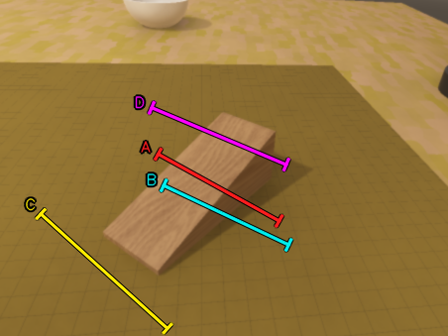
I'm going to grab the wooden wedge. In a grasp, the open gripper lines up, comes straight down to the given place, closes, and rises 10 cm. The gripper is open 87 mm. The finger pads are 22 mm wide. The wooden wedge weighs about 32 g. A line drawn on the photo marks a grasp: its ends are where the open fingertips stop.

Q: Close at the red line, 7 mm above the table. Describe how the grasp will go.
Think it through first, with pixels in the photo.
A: Open fingertips: [158, 154] and [279, 220]
Way in: clear.
The fingers overlap it by 18 mm from their tips.
Width at the pads: 36 mm
Once gripped, the pads press on it head-on.
Weight: about 32 g
Center of mass: [212, 176], 1 mm horizontally from the middle of where it's gripped
The pads can hold that.
Answer: It's held firmly, and lifts cleanly.
